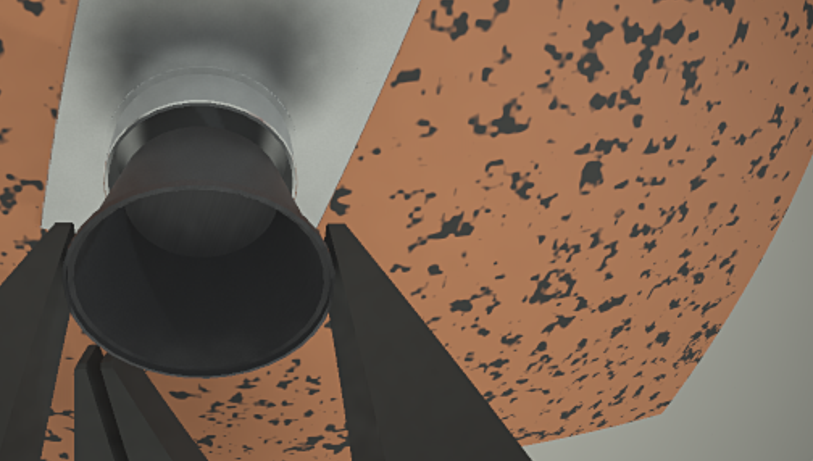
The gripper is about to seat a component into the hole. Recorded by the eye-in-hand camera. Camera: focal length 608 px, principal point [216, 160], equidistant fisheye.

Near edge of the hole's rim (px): [203, 105]
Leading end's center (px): [200, 197]
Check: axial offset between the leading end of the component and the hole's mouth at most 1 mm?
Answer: Yes
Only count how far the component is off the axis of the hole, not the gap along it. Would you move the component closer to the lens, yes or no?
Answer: Yes
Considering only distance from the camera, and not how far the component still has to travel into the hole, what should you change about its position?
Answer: Move it closer to the camera
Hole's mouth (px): [200, 188]
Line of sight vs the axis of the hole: 35°
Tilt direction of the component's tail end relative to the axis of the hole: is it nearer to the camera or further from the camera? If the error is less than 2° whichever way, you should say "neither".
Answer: neither
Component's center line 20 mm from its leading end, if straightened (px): [199, 243]
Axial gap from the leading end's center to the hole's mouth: 0.3 mm
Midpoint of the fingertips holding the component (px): [199, 244]
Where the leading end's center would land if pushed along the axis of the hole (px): [200, 196]
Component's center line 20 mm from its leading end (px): [199, 243]
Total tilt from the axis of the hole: 0°
